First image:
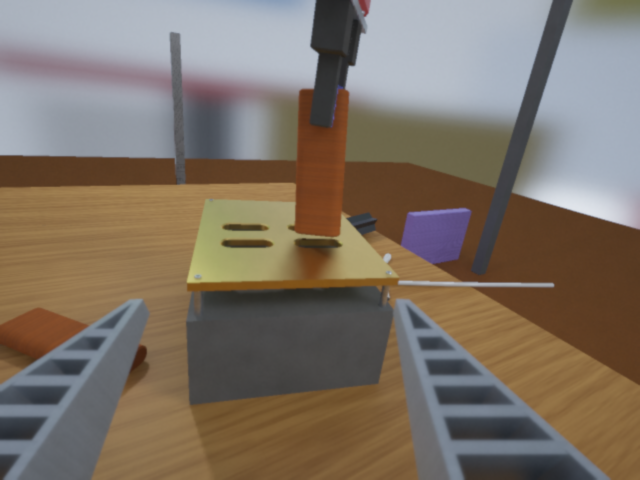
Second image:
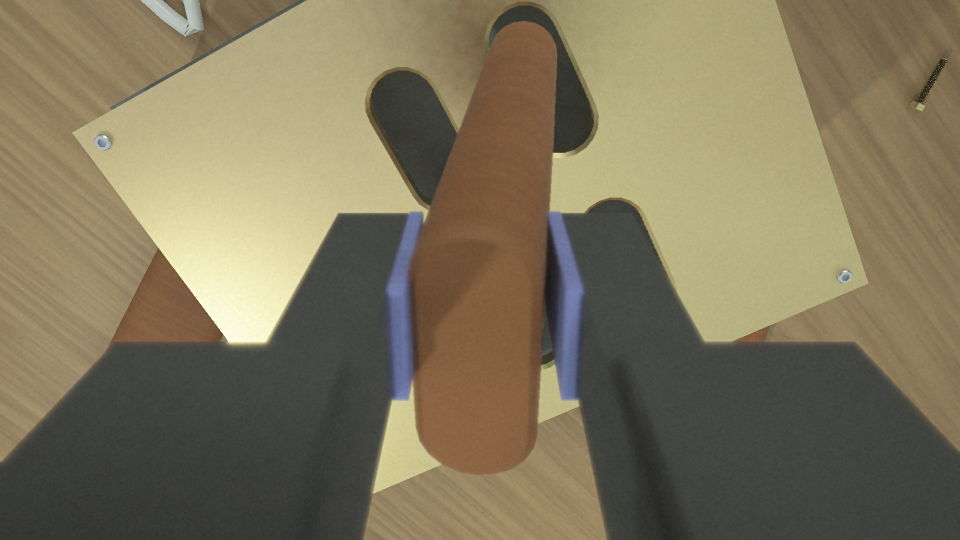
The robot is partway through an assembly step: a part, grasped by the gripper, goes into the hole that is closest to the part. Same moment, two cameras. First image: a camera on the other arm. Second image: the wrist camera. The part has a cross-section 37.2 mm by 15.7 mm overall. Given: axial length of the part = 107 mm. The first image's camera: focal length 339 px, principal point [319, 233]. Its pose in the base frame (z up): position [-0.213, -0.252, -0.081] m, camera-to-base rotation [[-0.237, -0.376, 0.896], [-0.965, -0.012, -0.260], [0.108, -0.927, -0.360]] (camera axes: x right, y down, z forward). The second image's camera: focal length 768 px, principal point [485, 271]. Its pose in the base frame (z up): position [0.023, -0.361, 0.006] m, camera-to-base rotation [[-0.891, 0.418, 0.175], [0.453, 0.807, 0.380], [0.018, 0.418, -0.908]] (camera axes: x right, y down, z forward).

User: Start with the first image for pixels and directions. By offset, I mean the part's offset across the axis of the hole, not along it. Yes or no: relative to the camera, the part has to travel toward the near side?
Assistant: Yes
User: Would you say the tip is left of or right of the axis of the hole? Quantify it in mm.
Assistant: 1.8 mm left
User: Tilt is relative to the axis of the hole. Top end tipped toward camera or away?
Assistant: away
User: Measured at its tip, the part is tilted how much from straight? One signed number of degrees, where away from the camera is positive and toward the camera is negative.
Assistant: -7°
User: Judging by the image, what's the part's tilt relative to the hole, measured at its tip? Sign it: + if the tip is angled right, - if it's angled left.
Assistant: 4°
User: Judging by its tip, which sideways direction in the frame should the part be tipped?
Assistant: Left
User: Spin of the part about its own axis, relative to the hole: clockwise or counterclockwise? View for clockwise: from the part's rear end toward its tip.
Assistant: Clockwise
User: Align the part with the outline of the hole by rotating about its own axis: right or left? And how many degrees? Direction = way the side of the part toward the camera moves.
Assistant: 27° right
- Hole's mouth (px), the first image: [318, 242]
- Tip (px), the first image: [317, 233]
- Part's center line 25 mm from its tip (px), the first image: [318, 202]
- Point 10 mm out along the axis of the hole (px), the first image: [319, 231]
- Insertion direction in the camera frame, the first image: [-0.11, 0.93, 0.36]
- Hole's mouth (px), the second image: [542, 83]
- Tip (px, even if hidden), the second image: [522, 99]
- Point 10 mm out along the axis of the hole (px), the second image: [546, 91]
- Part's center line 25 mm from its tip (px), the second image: [516, 134]
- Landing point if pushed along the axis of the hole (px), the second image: [521, 94]
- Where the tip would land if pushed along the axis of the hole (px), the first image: [316, 240]
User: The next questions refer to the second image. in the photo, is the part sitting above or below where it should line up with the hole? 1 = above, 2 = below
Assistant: 2
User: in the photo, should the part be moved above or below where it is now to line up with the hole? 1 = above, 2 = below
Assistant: 1
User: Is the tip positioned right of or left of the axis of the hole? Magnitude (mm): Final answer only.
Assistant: 5.2 mm left
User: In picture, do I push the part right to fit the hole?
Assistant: Yes
